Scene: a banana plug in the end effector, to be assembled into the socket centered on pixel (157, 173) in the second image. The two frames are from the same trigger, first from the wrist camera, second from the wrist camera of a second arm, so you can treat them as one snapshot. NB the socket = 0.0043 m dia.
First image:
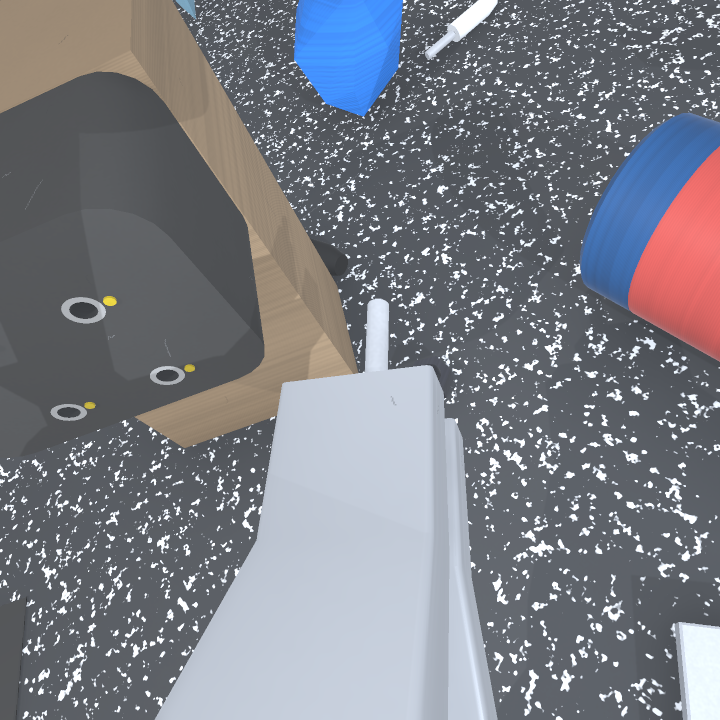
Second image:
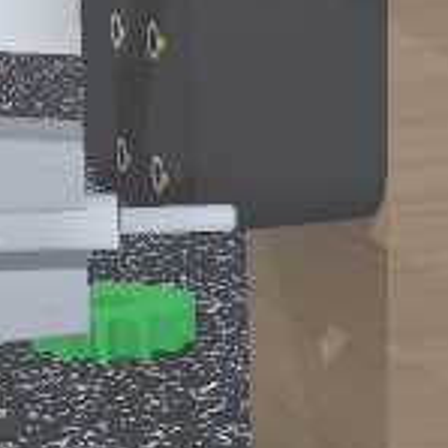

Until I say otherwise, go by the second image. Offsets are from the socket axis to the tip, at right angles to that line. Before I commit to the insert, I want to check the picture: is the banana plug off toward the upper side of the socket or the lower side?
It's off toward the lower side in the picture.

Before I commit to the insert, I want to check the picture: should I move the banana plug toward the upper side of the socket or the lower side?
Move it toward the upper side in the picture.

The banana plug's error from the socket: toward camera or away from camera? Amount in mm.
Toward camera, 44.0 mm.

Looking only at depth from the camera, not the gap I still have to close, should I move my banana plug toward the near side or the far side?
Toward the far side.

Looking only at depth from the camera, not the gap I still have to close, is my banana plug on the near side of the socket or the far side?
It's on the near side.

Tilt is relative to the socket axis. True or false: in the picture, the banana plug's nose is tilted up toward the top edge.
False

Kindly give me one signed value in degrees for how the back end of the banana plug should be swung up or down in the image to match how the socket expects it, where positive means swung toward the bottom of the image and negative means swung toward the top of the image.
+4°

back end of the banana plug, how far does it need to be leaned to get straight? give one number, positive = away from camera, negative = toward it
-14°

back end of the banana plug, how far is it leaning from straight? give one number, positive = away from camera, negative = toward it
+14°
